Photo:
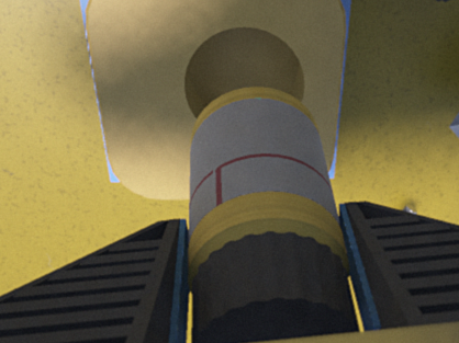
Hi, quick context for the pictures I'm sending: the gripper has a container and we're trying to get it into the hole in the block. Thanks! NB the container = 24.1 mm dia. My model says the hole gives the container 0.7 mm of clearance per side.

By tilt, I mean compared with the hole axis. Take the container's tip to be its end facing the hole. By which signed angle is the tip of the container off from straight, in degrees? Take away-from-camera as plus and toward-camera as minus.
-6°
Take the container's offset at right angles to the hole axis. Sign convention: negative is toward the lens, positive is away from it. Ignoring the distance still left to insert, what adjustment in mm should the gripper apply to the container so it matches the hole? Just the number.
-1.5
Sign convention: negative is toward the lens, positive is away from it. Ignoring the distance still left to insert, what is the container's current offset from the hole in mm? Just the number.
1.5
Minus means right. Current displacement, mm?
-1.0 mm
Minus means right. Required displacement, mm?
1.0 mm
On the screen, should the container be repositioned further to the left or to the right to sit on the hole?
It should be repositioned further to the left.
